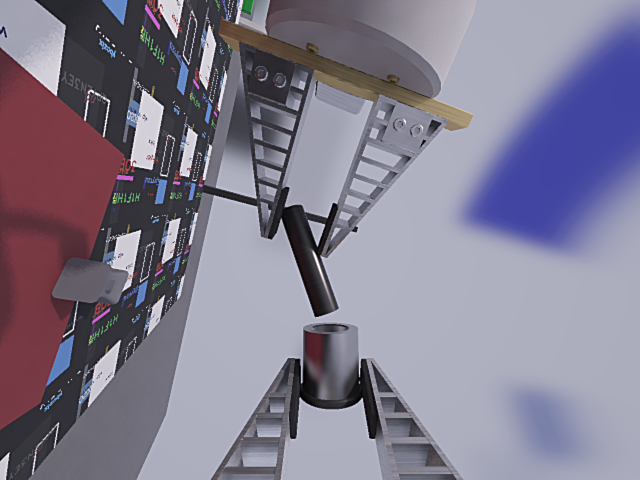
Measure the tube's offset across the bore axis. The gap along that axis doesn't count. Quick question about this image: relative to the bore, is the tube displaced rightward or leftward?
It's displaced leftward.

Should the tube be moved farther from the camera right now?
No

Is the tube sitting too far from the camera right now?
Yes

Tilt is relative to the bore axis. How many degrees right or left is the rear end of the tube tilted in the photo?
19.5° left.

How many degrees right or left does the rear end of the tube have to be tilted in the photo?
19.5° right.

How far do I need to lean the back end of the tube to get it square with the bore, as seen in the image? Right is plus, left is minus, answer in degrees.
19.5°
